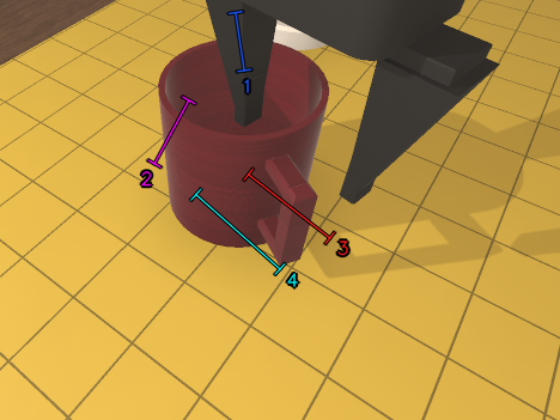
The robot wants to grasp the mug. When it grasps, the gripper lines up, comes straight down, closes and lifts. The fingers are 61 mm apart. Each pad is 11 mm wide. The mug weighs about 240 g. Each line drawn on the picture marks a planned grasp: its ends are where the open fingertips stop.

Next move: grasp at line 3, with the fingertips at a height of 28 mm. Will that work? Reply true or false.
true
